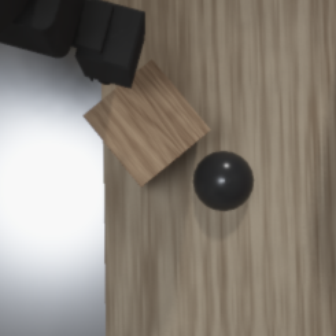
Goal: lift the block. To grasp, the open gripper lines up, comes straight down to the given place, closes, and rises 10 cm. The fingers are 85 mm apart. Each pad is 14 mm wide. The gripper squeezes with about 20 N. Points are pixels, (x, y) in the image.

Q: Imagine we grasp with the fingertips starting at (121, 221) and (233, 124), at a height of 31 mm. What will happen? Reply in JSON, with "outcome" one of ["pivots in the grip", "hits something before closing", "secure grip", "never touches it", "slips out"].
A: {"outcome": "secure grip"}
